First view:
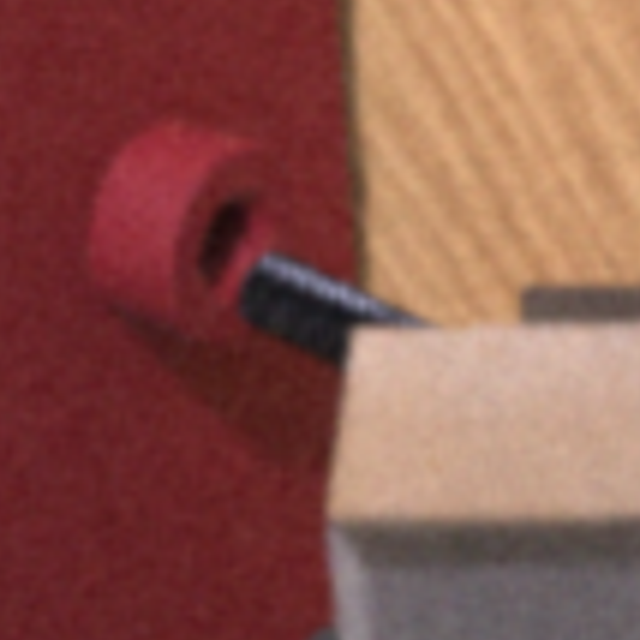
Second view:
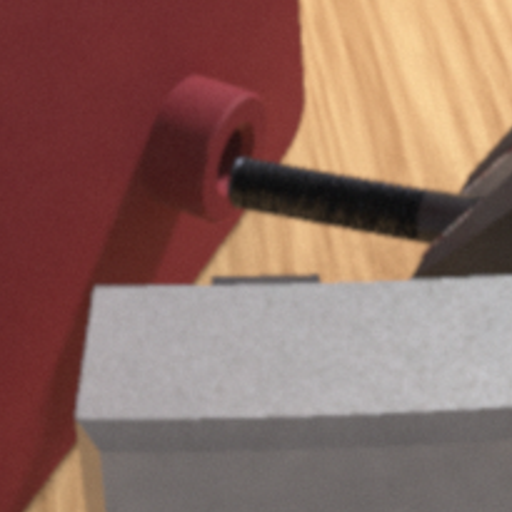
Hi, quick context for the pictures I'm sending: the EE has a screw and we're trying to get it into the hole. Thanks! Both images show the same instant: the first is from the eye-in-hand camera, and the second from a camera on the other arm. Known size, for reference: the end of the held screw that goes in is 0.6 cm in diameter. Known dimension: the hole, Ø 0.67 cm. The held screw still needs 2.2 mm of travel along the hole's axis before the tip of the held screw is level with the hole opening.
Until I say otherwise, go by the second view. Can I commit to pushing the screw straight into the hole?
Not yet. Tilt the screw's tail end 7 degrees toward the bottom of the picture and 7 degrees further from the camera, pivoting on its tip. Move the screw 2.4 mm toward the top of the picture and 1.8 mm further from the camera. Then guide it straight in.
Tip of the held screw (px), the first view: (263, 288)
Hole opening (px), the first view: (236, 246)
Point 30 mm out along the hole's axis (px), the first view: (601, 357)
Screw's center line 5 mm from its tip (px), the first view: (311, 311)
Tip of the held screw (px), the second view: (239, 182)
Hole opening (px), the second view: (236, 158)
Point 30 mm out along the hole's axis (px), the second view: (483, 240)
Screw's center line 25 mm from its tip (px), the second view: (447, 219)
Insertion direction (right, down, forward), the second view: [-0.87, -0.25, 0.43]
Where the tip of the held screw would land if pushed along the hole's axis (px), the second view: (223, 176)
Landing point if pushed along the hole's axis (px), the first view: (240, 281)
